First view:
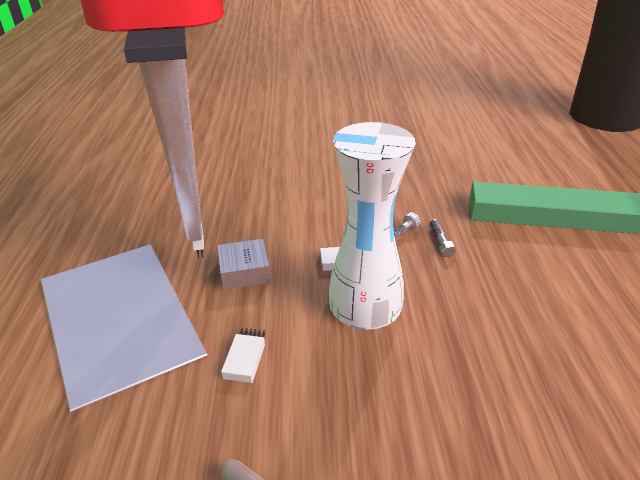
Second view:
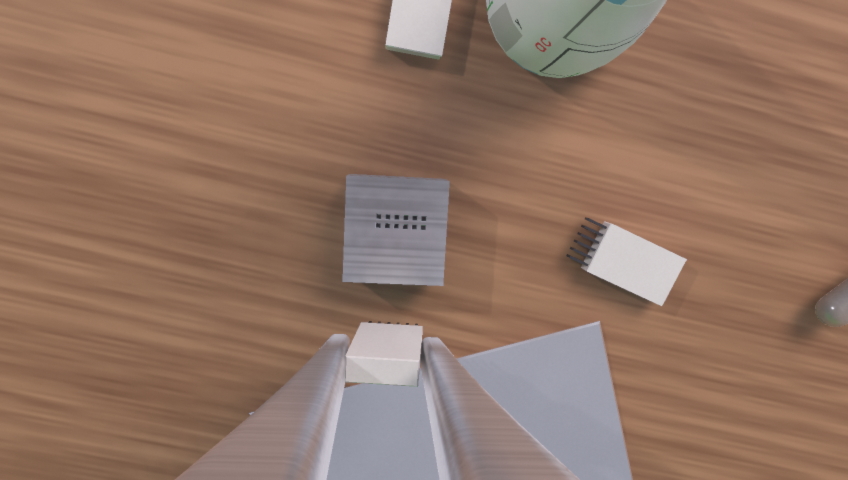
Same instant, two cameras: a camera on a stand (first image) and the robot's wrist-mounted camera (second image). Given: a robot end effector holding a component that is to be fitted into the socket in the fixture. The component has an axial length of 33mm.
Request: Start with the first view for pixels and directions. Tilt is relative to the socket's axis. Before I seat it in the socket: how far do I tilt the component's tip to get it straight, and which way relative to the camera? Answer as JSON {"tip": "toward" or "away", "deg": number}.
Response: {"tip": "away", "deg": 5}

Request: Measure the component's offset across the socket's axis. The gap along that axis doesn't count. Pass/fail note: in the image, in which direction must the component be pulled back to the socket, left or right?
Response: Right
